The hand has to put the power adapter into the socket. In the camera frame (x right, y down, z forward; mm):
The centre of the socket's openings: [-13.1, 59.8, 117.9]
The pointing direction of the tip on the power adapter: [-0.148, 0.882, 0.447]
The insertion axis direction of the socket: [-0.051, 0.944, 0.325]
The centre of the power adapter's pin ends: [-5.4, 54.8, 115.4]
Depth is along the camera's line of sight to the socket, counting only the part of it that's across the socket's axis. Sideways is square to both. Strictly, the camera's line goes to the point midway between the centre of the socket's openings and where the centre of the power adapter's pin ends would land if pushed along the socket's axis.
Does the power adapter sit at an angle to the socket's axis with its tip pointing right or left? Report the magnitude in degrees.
left, 5°

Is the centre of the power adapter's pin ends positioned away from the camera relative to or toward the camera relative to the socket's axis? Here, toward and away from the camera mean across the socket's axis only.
toward

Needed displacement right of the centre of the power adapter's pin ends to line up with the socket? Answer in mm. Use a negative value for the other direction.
-7.4

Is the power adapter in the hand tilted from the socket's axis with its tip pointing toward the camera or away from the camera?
away
